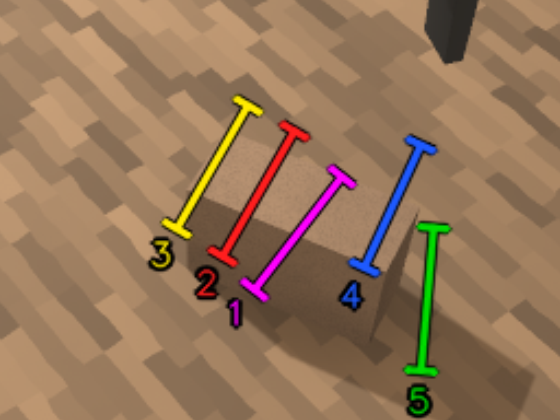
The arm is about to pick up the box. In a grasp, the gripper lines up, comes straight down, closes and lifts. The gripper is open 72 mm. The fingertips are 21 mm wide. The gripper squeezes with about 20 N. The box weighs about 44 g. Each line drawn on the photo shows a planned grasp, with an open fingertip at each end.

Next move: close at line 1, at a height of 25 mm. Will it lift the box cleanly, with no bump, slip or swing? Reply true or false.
true
